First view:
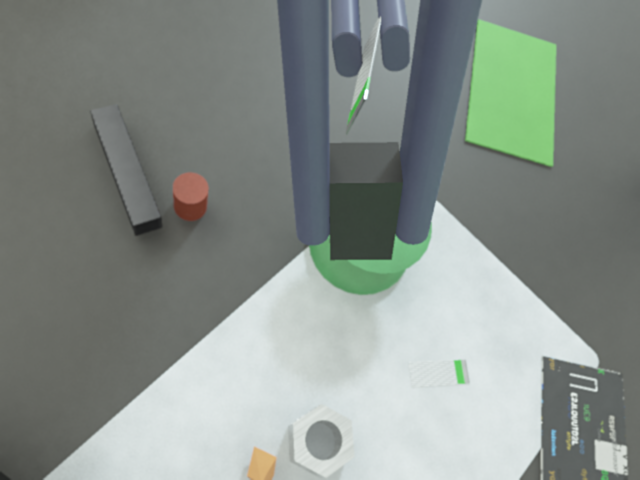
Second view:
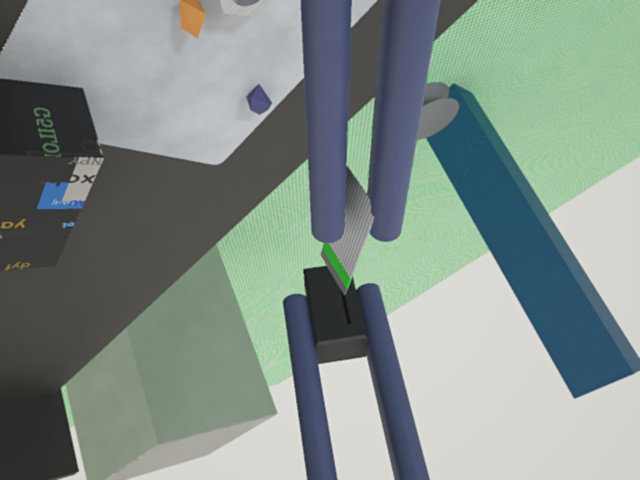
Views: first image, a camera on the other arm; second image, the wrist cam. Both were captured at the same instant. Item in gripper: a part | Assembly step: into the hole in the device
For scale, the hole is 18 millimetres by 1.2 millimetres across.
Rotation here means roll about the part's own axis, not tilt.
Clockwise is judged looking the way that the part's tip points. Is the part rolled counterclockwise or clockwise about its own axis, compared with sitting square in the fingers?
counterclockwise
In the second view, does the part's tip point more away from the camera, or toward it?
away
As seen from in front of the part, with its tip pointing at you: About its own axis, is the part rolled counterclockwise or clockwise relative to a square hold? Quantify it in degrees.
clockwise, 26.8°
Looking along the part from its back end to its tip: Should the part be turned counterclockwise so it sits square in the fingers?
no
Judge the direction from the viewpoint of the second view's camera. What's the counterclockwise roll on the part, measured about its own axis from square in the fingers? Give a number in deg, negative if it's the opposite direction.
26.8
